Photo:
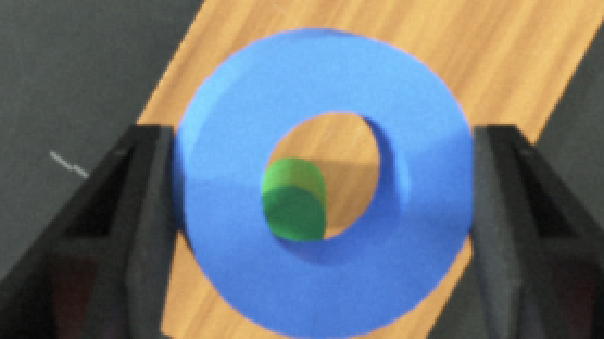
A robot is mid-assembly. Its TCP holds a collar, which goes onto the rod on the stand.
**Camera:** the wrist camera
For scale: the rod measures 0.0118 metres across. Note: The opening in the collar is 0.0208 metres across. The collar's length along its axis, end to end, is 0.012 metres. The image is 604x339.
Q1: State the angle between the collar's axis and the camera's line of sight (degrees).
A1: 20.0 degrees
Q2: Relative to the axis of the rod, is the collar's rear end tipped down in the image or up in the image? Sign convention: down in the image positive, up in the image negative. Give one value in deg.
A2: +2.2
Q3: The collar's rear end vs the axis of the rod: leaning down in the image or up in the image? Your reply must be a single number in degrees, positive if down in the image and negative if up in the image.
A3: +2.2
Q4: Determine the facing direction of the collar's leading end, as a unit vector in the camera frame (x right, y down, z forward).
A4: [-0.28, -0.04, 0.96]
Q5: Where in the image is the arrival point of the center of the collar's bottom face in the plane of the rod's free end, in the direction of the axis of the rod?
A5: (311,159)
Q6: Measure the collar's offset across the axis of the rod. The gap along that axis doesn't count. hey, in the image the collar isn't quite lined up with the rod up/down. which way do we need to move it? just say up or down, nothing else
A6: down
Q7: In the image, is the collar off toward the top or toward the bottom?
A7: Top
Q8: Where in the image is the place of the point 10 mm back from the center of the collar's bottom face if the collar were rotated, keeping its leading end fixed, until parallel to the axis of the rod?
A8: (310,183)
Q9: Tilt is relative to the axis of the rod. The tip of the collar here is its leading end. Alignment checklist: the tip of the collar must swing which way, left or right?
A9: right
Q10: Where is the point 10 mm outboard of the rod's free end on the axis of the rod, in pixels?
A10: (285,239)
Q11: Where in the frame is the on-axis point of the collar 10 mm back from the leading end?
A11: (331,185)
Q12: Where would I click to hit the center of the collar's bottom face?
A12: (311,169)
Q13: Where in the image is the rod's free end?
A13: (288,223)
